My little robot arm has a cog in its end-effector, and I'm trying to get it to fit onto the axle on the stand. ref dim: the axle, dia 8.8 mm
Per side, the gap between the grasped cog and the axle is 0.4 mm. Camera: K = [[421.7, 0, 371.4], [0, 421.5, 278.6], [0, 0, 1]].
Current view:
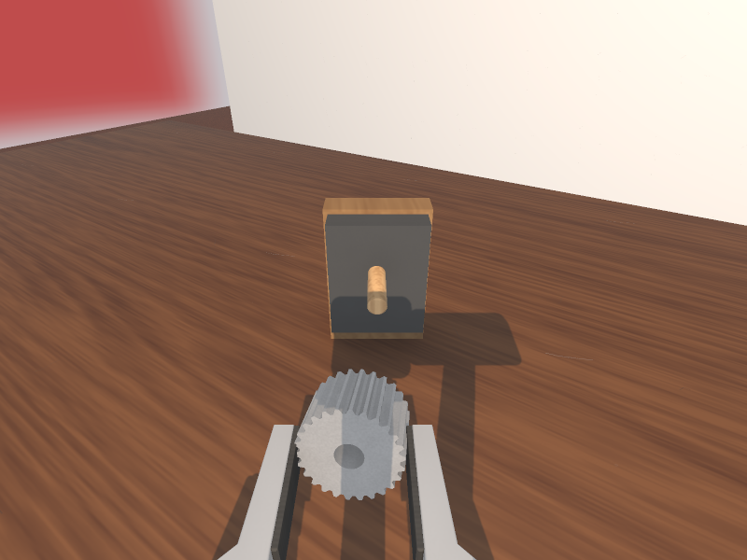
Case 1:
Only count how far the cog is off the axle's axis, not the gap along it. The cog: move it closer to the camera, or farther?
Closer

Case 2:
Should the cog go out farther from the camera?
No

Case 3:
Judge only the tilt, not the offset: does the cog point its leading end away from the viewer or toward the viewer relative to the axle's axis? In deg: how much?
away, 12 deg

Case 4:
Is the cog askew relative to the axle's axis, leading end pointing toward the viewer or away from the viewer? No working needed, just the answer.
away

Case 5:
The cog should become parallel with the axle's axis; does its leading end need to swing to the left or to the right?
left

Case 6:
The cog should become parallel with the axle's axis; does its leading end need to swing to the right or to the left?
left

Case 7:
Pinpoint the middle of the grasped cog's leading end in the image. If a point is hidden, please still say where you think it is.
(360, 411)

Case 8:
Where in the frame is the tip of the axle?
(377, 307)

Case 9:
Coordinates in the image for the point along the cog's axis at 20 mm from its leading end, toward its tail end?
(350, 452)

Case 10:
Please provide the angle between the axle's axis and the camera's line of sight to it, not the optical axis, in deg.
36 deg

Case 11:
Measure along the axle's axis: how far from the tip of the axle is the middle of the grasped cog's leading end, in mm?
48.1 mm

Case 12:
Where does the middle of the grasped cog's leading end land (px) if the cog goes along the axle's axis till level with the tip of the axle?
(363, 327)

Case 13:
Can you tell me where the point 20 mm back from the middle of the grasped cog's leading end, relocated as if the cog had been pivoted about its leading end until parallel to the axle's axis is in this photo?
(359, 462)
